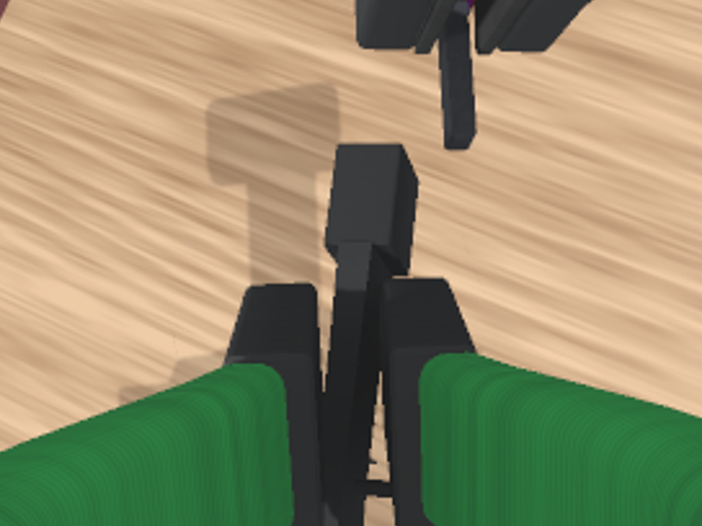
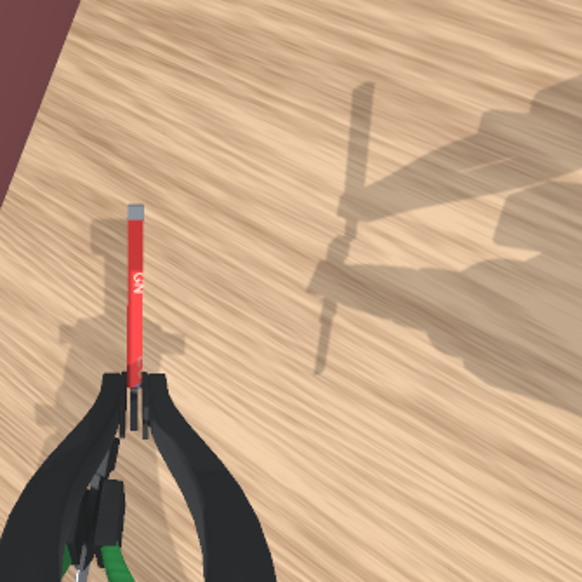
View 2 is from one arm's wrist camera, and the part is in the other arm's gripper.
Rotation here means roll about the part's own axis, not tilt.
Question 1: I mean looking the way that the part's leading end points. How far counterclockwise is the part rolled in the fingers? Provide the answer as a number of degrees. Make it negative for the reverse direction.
14
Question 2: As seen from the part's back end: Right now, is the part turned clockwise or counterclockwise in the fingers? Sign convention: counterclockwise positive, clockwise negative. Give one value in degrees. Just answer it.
14
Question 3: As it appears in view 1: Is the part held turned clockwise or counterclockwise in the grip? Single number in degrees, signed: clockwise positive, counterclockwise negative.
-14
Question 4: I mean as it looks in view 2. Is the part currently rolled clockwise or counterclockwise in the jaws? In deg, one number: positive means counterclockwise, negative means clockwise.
-14
